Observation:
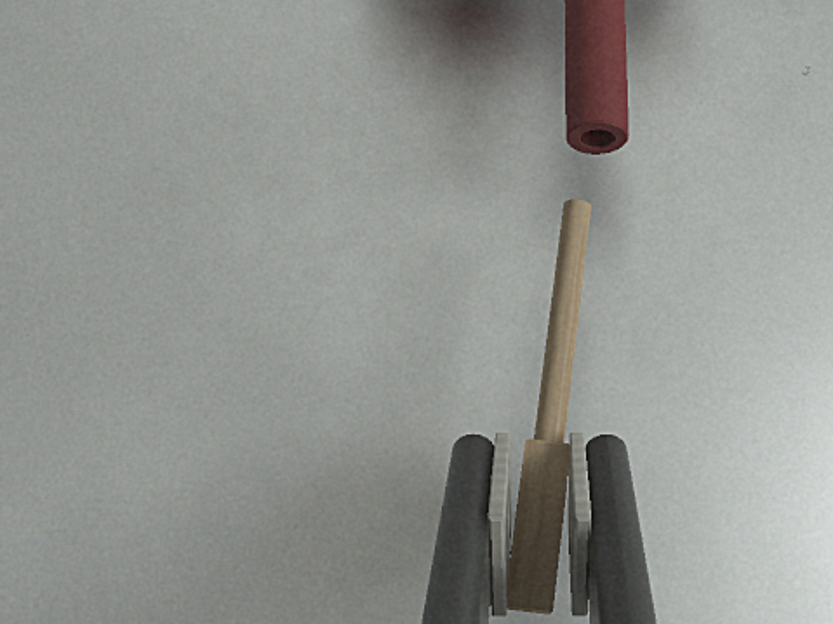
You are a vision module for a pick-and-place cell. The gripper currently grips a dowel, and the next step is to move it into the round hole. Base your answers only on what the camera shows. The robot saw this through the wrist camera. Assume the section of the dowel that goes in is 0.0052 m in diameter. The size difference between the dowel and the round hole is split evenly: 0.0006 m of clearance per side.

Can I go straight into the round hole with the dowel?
No. Tilt the dowel's rear end 7° to the right, pivoting on its tip. Move the dowel 3.9 mm to the right. Then slide it straight in.
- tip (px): (577, 205)
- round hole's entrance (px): (597, 139)
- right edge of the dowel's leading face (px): (591, 207)
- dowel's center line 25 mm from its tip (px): (561, 333)
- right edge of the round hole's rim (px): (614, 139)
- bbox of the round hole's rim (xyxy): [580, 130, 614, 148]
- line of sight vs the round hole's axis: 60°
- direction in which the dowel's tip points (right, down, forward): [0.12, -0.95, 0.28]
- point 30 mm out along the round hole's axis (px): (600, 288)
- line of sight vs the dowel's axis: 63°
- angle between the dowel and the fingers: 46°
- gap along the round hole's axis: 13.7 mm
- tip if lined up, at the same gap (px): (598, 205)
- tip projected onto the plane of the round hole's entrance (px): (576, 139)
